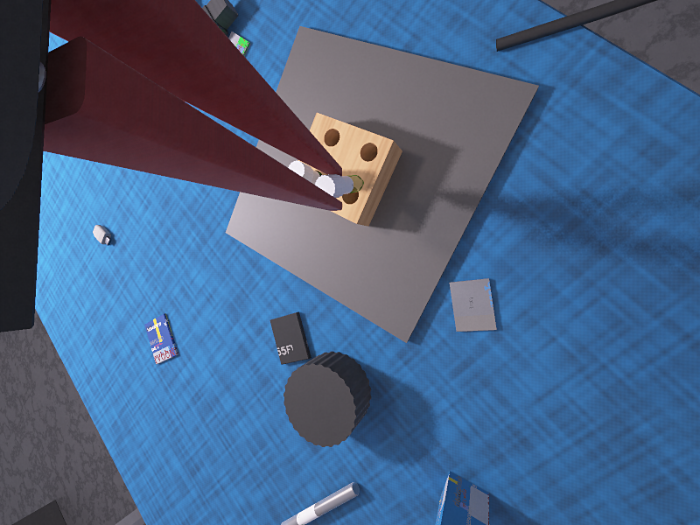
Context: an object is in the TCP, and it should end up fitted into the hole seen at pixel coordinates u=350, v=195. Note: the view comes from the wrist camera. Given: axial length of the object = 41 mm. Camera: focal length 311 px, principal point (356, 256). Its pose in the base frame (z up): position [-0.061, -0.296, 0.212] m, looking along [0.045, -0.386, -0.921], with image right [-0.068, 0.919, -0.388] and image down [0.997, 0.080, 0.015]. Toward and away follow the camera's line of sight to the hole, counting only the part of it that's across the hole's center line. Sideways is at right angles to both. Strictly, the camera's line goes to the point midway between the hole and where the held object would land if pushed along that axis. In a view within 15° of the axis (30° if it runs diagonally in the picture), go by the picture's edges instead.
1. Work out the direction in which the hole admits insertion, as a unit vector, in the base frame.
[0.00, 0.00, -1.00]
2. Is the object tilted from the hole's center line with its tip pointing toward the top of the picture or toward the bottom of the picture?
Up
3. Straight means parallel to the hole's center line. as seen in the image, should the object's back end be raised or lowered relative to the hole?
it should be raised.
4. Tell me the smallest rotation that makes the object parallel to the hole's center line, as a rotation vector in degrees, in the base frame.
[-6, -15, 0]
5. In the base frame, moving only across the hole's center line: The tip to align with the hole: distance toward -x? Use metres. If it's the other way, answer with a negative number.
-0.0072
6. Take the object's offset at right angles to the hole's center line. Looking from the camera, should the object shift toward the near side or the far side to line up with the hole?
Far side
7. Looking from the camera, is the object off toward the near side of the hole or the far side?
Near side
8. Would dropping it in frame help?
Yes
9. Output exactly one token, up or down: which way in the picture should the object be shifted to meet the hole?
down
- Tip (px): (362, 182)
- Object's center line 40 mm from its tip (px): (326, 187)
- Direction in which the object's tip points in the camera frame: [0.48, -0.26, 0.84]
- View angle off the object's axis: 28°
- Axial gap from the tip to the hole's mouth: 0.0040 m
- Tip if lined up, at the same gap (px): (347, 194)
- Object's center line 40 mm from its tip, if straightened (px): (333, 166)
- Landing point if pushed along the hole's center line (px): (364, 183)
